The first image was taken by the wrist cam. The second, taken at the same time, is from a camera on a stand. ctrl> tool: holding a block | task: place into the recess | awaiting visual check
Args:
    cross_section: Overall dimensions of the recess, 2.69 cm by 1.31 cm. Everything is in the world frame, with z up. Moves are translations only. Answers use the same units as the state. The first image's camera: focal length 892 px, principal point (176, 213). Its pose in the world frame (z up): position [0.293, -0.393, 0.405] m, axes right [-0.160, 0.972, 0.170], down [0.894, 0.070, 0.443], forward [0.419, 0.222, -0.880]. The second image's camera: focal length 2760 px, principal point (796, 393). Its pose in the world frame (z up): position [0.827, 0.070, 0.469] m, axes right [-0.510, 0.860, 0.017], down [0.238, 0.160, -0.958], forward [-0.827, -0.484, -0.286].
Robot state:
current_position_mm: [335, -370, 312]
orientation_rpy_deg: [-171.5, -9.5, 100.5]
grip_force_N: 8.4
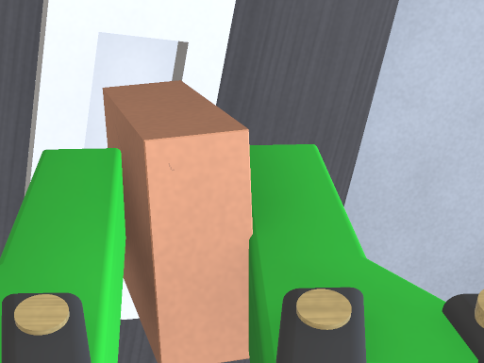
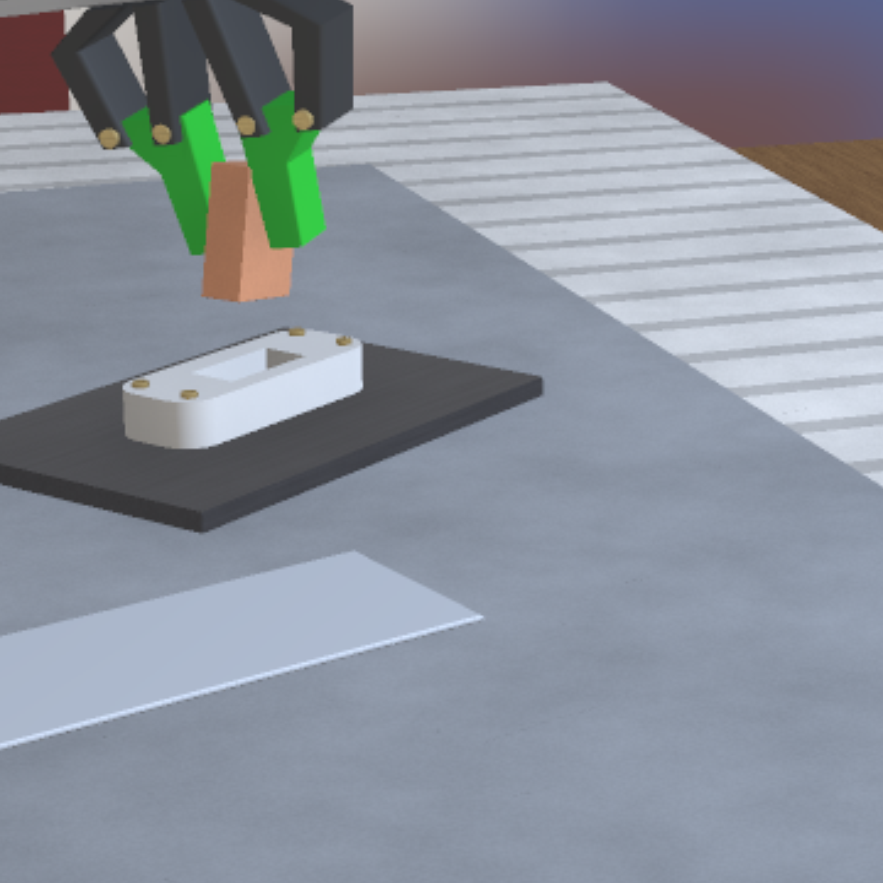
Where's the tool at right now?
[335, -370, 312]
